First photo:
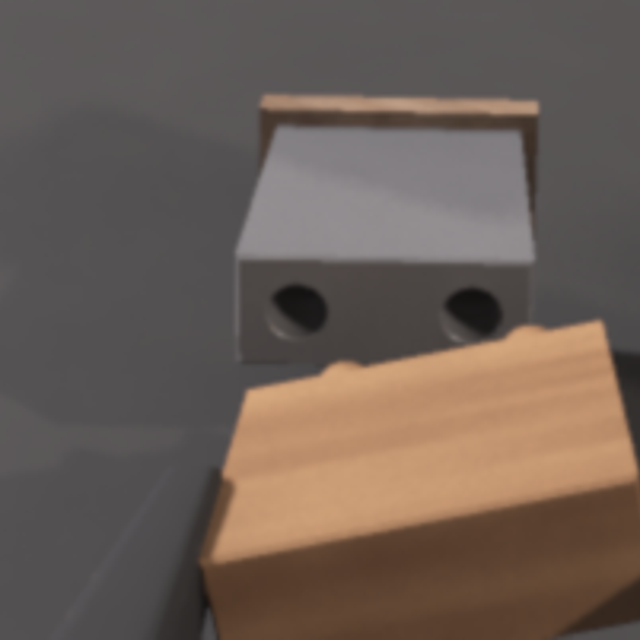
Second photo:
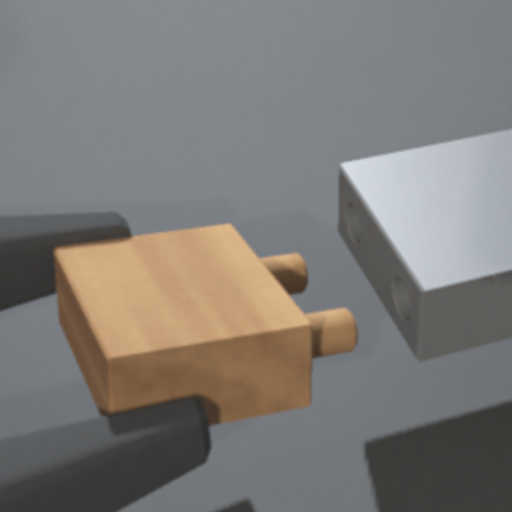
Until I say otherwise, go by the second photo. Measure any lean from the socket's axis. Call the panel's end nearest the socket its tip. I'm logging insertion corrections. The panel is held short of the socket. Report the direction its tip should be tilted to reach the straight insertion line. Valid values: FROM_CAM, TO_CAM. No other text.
TO_CAM

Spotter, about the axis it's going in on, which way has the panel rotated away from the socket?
Counterclockwise

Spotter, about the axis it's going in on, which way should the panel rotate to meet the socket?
Clockwise

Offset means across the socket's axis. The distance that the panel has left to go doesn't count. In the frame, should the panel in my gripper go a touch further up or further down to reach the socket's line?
up

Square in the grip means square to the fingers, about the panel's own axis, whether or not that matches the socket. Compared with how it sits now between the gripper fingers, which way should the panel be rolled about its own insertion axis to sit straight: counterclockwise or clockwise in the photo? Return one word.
clockwise

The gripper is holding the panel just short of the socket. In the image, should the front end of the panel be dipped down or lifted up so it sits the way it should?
up

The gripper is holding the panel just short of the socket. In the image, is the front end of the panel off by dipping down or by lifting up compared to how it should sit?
down

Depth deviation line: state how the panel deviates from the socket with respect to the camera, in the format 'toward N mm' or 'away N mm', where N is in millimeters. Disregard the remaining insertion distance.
toward 4.6 mm

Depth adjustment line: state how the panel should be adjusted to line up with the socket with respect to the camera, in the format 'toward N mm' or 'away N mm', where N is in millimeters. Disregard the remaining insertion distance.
away 4.6 mm

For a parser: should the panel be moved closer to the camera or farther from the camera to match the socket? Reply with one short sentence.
It should be moved farther from the camera.
